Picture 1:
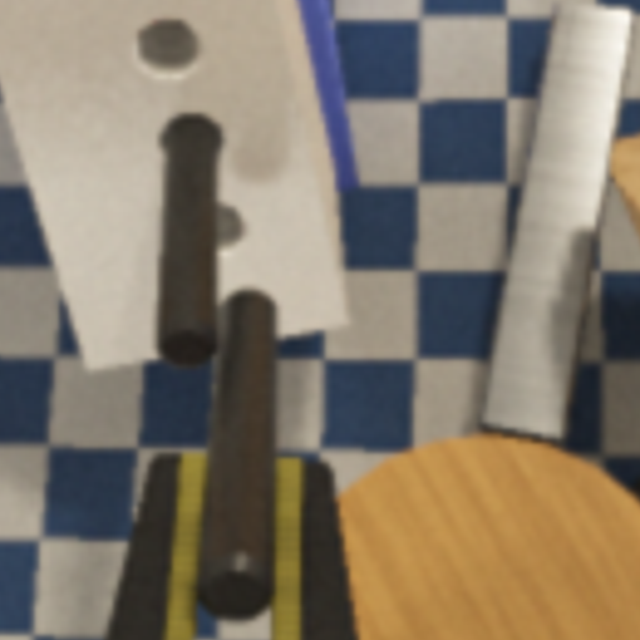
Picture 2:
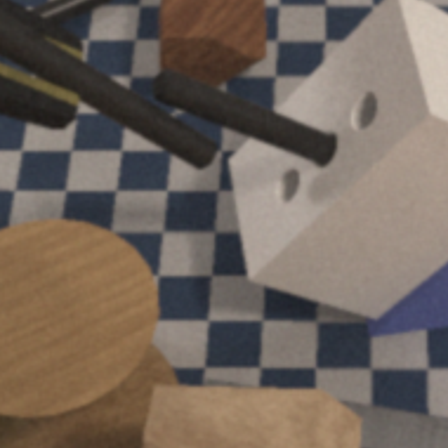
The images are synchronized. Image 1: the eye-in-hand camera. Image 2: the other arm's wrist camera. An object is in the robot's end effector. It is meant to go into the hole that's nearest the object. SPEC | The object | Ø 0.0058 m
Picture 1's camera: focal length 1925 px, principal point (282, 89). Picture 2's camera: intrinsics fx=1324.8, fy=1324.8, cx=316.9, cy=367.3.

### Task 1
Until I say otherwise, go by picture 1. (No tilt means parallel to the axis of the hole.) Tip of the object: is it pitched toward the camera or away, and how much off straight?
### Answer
Away, 12°
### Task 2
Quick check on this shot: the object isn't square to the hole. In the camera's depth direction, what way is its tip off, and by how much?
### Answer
Away from the camera, 12°
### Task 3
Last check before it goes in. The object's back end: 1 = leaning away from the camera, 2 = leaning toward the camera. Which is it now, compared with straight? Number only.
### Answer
2
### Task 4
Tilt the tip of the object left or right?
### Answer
Left
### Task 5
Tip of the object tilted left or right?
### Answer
Right
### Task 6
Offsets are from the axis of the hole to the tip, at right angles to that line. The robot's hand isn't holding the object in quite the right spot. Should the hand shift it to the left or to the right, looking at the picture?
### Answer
It should shift it to the left.
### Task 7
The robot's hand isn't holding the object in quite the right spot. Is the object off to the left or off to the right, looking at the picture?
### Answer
It's off to the right.
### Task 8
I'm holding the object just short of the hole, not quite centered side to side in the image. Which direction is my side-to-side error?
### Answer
Rightward.
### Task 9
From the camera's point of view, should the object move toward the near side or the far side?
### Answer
Toward the far side.
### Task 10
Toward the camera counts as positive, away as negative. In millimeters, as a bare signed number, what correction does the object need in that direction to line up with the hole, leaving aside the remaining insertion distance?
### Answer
-5
